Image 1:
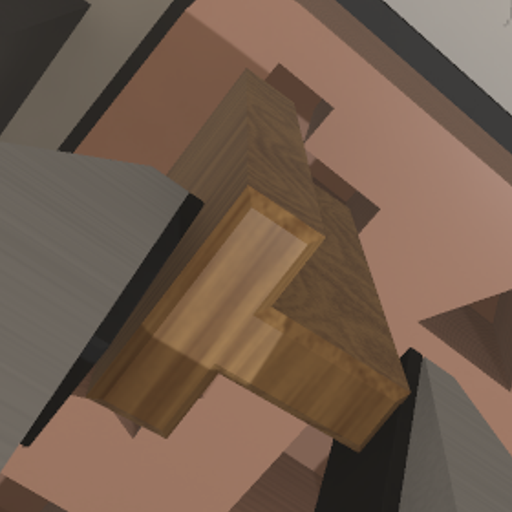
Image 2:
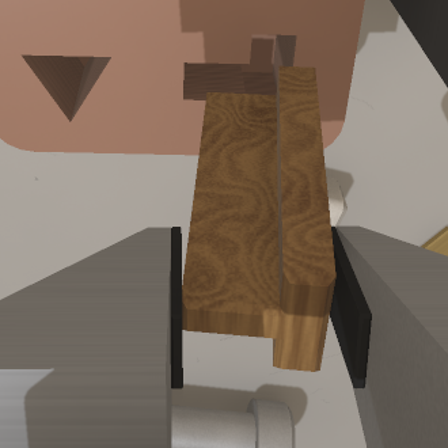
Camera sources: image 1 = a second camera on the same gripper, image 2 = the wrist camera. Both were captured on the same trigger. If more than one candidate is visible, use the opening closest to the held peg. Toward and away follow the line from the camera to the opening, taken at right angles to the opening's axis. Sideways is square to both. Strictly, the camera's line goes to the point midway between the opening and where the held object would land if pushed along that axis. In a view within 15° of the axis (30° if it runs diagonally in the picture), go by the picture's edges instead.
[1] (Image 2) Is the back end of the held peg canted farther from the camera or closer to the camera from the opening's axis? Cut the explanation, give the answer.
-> farther
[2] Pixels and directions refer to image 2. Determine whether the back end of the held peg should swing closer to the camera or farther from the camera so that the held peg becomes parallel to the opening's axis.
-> closer
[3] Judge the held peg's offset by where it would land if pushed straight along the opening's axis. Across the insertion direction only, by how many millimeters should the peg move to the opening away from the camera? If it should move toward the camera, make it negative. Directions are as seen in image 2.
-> -1.2 mm
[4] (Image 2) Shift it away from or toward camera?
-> Toward
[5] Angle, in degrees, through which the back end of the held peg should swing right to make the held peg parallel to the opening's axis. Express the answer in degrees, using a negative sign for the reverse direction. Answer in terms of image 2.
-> 7
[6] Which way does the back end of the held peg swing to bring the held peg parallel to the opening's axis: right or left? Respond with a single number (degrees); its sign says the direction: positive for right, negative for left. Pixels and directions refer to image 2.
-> 7
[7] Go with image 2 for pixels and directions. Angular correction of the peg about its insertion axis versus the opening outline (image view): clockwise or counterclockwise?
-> clockwise
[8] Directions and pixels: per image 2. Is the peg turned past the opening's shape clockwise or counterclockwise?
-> counterclockwise
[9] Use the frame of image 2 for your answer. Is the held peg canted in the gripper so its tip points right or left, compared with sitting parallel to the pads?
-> right
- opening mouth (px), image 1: (294, 181)
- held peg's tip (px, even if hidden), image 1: (267, 181)
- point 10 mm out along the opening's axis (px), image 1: (289, 198)
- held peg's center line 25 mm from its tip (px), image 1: (271, 233)
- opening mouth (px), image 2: (237, 82)
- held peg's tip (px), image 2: (258, 105)
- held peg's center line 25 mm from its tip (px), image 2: (256, 173)
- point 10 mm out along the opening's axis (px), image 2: (240, 102)
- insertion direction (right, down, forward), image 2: [0.01, -0.50, 0.87]
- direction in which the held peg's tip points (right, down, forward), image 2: [0.12, -0.56, 0.82]
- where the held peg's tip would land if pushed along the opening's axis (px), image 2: (254, 84)
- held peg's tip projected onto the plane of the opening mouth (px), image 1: (274, 163)
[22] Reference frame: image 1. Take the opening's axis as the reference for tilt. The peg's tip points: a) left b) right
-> a
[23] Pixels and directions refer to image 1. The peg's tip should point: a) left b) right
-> b
